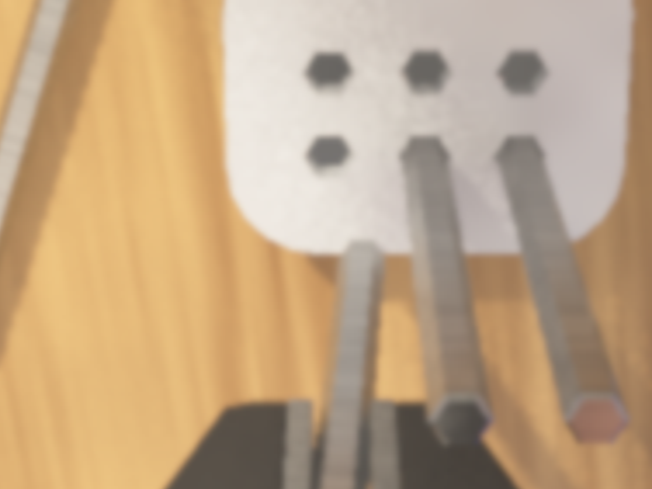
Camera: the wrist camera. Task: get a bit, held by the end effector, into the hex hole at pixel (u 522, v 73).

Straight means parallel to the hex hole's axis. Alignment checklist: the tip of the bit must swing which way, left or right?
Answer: left
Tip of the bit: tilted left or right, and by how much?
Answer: Right by 3°
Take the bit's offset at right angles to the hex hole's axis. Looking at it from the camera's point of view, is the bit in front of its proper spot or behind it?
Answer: behind
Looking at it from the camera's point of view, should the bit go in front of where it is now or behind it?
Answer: front
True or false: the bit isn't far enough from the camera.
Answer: False
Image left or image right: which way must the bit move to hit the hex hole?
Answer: Image right
